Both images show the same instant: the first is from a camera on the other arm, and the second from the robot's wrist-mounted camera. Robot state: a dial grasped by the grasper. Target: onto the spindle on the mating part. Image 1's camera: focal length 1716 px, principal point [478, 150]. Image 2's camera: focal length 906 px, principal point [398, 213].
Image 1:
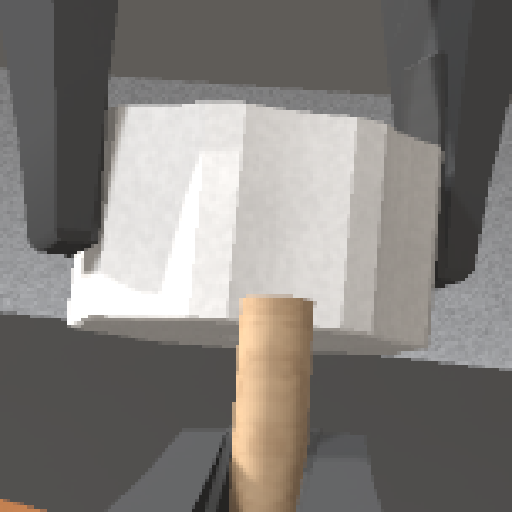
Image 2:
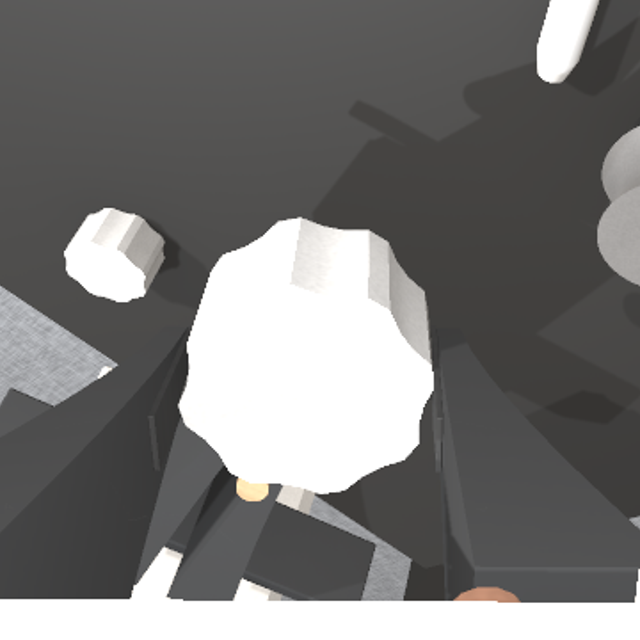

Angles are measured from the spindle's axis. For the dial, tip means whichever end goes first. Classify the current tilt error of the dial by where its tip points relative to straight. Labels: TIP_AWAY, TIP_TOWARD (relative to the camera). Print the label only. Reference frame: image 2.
TIP_TOWARD
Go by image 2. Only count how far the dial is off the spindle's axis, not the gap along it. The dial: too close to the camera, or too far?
Too close
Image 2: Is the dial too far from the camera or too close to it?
Too close to the camera, by 33 mm.
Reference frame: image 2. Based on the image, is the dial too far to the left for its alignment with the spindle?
No
